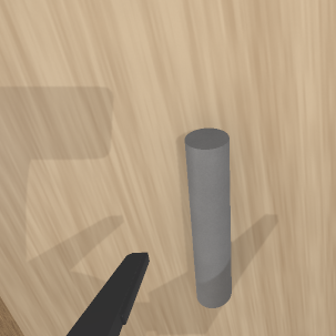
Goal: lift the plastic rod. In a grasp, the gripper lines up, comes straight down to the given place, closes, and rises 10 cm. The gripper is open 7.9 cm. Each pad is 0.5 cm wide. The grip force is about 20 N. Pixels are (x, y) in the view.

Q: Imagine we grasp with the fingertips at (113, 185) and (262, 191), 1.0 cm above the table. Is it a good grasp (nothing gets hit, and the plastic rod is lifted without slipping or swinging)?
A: Yes.
